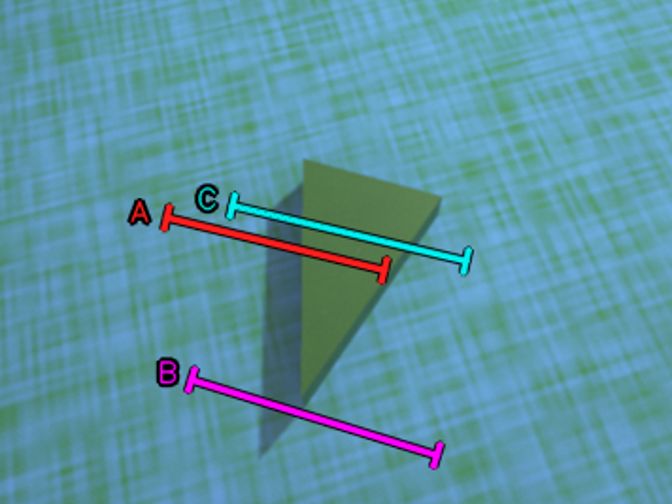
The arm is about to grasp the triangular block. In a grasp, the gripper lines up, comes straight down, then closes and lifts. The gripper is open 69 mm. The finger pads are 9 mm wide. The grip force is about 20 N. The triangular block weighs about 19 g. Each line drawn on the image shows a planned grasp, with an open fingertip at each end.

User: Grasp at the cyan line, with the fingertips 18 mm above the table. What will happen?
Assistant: A finger catches its edge, and pushes it aside.
